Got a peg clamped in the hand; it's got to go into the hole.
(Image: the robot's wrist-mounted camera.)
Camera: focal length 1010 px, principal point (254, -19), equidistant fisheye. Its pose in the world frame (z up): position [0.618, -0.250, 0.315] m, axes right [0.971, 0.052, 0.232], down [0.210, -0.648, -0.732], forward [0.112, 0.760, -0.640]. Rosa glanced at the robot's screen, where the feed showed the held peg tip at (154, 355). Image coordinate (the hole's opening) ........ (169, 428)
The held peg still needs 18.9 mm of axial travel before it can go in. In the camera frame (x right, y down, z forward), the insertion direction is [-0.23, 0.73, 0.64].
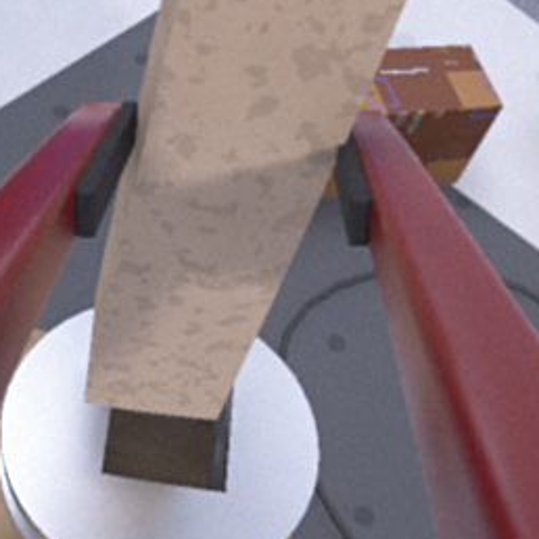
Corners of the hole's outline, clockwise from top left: (116, 364), (234, 384), (226, 493), (100, 473)
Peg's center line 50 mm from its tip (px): (204, 199)
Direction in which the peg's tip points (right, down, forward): [-0.23, 0.76, 0.61]
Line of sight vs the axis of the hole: 25 degrees
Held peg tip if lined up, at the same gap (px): (186, 391)
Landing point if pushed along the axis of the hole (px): (140, 395)
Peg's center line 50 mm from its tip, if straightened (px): (204, 210)
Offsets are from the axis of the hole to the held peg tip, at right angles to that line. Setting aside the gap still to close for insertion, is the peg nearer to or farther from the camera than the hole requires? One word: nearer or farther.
farther
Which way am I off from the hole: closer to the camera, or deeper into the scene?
Deeper into the scene.
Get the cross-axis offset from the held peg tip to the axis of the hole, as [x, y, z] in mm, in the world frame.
[6.9, -6.5, 0.0]
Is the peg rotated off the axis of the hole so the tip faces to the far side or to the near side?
Near side
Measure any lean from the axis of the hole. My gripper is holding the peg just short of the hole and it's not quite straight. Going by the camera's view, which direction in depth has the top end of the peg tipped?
Away from the camera
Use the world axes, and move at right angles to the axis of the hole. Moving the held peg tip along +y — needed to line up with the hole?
No
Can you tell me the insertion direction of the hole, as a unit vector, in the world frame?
[0.00, 0.00, -1.00]
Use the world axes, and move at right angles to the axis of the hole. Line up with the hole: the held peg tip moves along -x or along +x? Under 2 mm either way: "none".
+x
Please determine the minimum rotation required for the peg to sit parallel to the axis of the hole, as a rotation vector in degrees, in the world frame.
[2, 0, 0]
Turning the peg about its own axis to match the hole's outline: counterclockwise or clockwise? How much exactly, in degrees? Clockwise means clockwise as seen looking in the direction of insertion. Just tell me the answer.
Clockwise, 3 degrees
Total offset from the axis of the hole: 9.5 mm
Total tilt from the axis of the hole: 2 degrees
